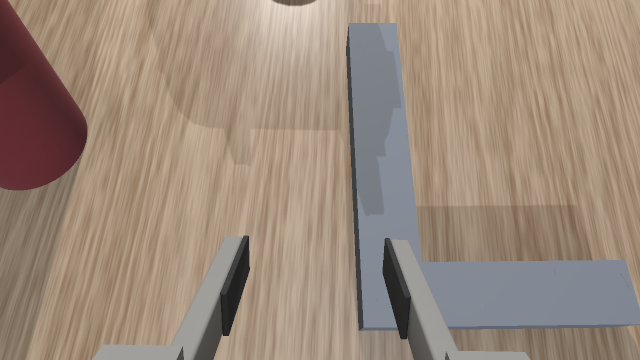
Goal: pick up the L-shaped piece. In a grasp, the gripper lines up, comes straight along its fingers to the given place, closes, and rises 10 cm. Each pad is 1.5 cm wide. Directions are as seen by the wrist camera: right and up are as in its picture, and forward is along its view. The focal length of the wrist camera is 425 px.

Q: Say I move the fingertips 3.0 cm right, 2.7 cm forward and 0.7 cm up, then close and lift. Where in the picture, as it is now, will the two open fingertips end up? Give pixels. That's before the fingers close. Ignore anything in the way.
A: (329, 226) and (443, 228)

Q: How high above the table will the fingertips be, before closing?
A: 2.2 cm

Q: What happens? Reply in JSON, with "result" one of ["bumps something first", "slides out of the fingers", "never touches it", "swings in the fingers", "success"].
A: {"result": "success"}

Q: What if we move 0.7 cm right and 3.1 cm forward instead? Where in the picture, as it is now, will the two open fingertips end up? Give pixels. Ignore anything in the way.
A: (276, 240) and (387, 242)

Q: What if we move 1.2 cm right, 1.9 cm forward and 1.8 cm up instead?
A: (285, 202) and (404, 204)
